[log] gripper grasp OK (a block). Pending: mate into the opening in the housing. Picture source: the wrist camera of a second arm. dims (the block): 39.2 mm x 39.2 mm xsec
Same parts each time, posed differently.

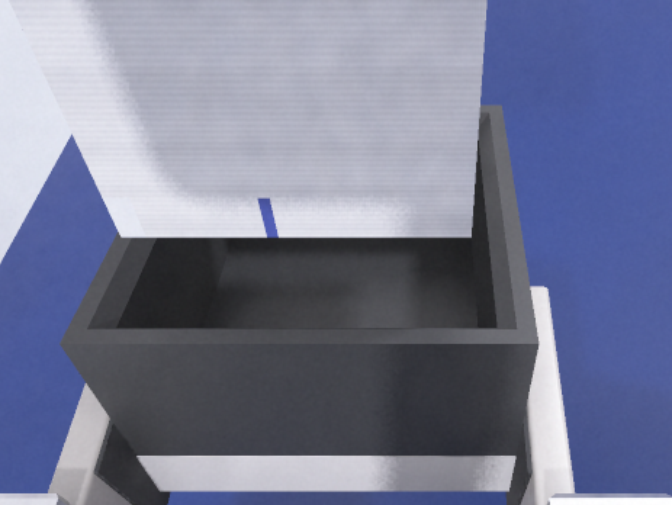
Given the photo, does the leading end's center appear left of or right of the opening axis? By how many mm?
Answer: 0 mm

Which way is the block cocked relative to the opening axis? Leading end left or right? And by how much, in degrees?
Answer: 0 deg

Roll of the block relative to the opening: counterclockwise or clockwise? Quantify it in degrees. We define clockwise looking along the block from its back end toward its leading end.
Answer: 0 deg

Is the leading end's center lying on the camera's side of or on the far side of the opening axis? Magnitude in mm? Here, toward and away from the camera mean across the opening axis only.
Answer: 0 mm
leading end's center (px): x=316, y=143
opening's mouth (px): x=325, y=200
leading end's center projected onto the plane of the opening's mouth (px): x=325, y=200

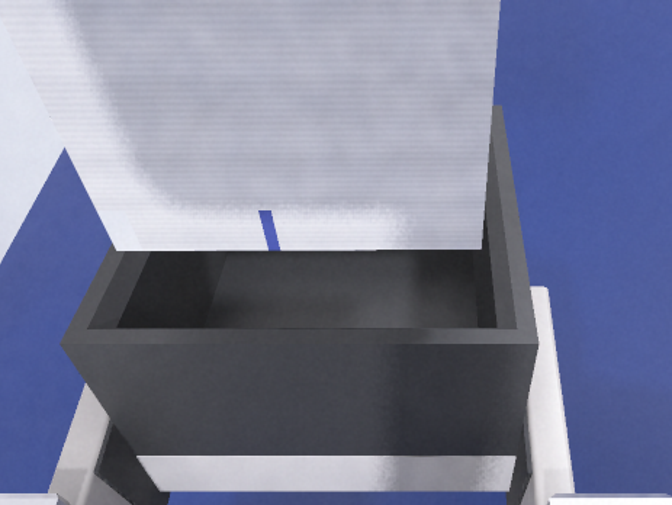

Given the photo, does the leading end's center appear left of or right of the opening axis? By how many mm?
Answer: 0 mm

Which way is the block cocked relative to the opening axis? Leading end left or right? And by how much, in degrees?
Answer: 0 deg

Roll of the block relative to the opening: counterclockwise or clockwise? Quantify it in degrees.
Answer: 0 deg

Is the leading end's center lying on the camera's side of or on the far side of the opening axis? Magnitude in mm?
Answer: 3 mm to the camera's side
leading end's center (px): x=319, y=151
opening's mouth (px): x=325, y=200
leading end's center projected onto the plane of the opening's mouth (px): x=329, y=214

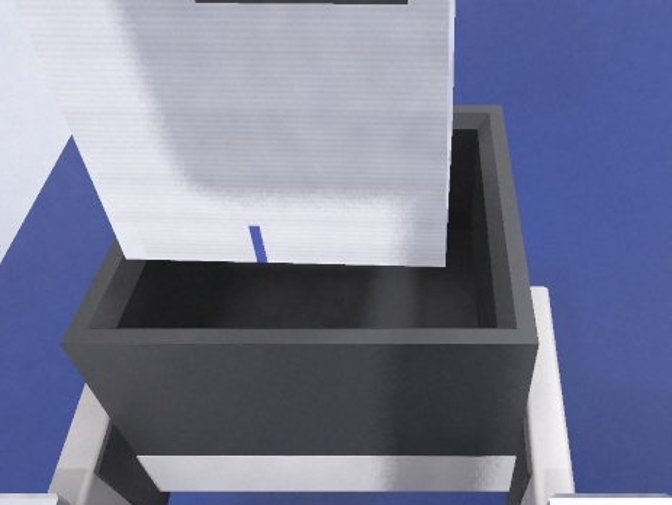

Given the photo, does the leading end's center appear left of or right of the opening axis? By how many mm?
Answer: 1 mm left

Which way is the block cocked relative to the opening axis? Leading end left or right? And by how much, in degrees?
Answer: 0 deg

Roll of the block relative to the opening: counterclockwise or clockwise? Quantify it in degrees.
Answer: 3 deg clockwise

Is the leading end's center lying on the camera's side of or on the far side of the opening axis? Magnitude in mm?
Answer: 3 mm to the far side
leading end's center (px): x=313, y=180
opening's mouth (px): x=325, y=200
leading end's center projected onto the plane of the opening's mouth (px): x=314, y=191

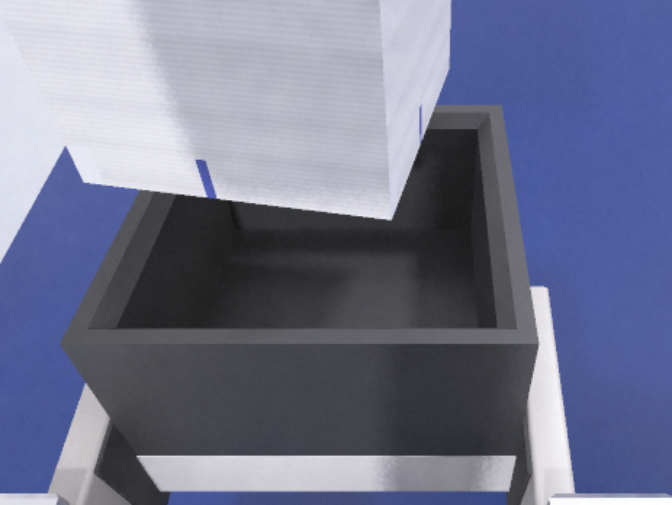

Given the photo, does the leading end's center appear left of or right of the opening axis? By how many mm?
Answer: 3 mm left

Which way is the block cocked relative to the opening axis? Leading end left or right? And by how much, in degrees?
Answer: 0 deg

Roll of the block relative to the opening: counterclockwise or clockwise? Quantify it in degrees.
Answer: 11 deg clockwise

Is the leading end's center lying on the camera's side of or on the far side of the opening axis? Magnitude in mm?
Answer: 8 mm to the far side
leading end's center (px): x=288, y=119
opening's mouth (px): x=325, y=200
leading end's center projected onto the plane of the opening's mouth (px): x=297, y=172

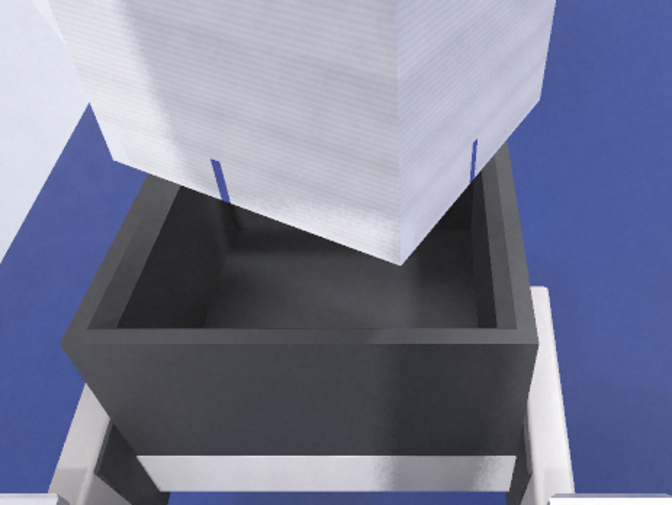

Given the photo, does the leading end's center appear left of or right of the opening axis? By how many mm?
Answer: 4 mm right

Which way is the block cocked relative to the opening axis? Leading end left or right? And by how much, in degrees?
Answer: 1 deg left

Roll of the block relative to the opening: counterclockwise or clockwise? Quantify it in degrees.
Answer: 28 deg clockwise

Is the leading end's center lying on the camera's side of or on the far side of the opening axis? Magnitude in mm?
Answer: 1 mm to the camera's side
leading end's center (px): x=342, y=128
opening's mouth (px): x=325, y=200
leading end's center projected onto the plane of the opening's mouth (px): x=350, y=203

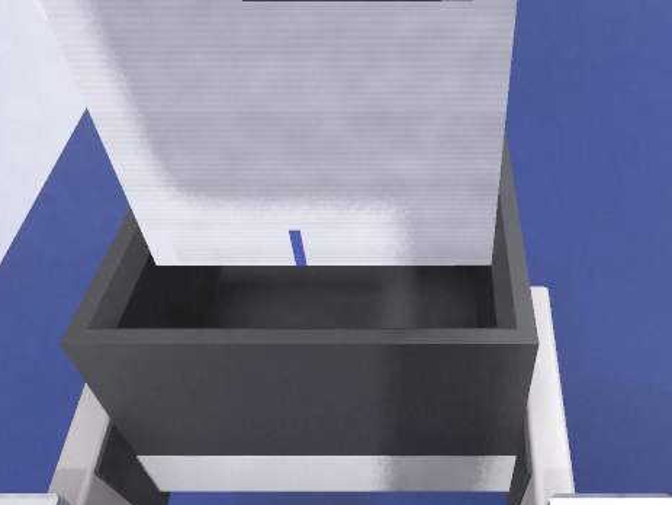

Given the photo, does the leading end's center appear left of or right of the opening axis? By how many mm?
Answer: 3 mm right

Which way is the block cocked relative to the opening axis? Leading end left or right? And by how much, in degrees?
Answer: 0 deg

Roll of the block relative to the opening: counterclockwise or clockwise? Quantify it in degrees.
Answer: 0 deg
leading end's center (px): x=339, y=171
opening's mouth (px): x=325, y=200
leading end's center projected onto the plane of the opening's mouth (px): x=343, y=200

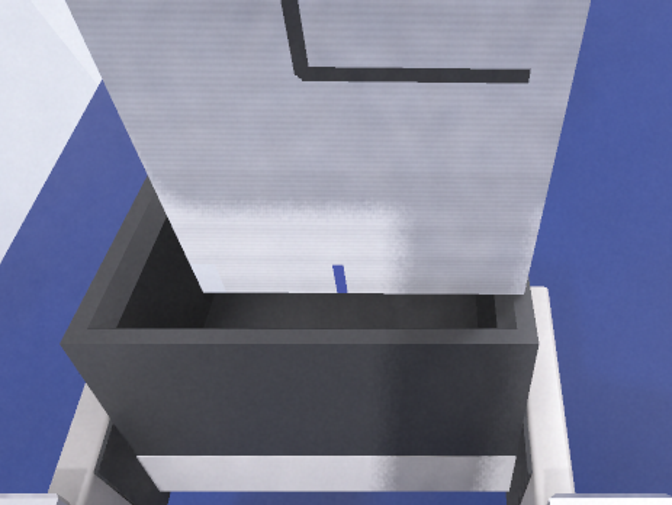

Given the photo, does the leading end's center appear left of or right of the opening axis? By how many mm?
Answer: 7 mm right

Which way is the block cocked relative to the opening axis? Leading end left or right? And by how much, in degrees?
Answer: 1 deg right

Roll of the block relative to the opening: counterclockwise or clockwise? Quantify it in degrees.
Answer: 0 deg

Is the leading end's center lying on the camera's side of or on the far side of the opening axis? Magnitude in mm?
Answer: 1 mm to the camera's side
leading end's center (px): x=372, y=182
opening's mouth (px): x=325, y=200
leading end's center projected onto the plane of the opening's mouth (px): x=373, y=201

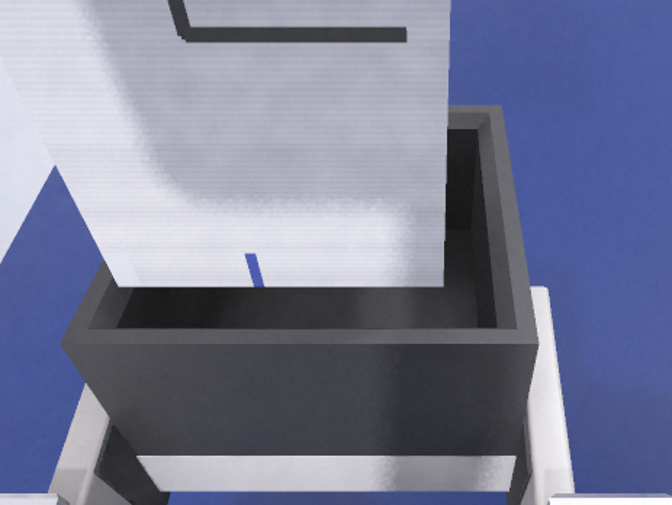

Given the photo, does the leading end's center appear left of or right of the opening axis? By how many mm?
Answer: 3 mm left

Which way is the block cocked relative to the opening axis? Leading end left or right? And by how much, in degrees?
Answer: 0 deg

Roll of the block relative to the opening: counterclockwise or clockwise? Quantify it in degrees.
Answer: 0 deg
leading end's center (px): x=302, y=191
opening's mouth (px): x=325, y=200
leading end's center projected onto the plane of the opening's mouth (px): x=304, y=201
